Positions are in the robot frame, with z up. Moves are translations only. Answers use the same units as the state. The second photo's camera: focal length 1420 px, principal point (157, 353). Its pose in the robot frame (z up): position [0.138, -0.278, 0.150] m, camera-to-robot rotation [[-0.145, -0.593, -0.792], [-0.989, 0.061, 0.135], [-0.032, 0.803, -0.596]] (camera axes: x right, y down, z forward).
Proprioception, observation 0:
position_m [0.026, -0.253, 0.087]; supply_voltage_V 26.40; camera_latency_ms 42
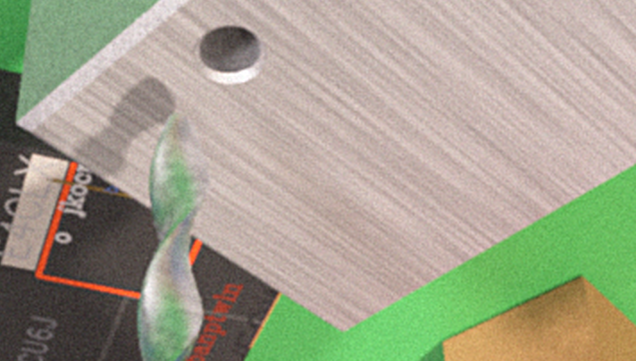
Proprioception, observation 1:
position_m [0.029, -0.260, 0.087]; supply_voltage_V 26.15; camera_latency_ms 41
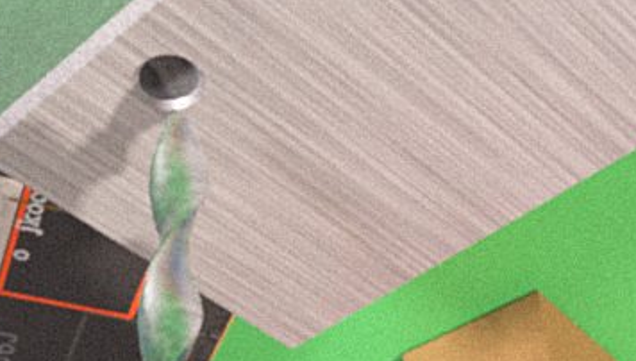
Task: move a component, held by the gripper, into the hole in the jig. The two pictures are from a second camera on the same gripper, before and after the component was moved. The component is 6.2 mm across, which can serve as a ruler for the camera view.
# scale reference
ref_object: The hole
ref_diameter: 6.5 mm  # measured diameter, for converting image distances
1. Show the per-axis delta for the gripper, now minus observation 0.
[0.003, -0.007, 0.000]
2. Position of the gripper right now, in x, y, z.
[0.029, -0.260, 0.087]
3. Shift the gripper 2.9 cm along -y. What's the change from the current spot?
[0.000, -0.029, 0.000]
